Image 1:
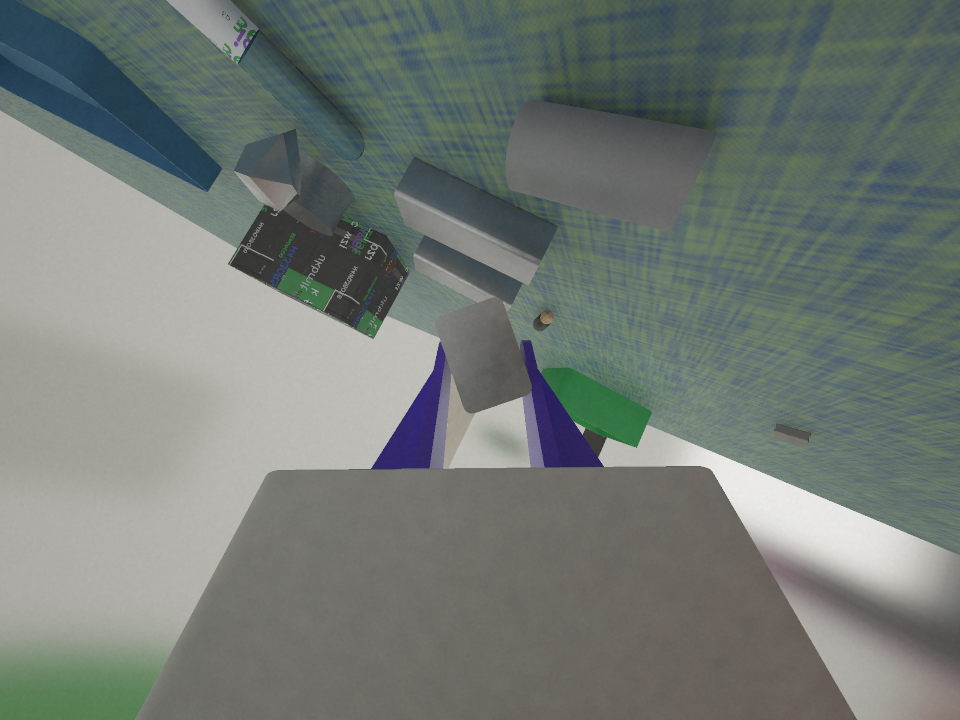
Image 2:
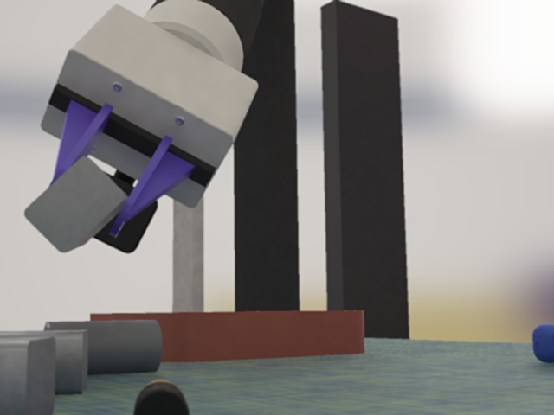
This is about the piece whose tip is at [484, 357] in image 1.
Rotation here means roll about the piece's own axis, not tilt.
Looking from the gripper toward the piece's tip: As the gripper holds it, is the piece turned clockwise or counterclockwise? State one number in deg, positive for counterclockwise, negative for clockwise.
+18.2
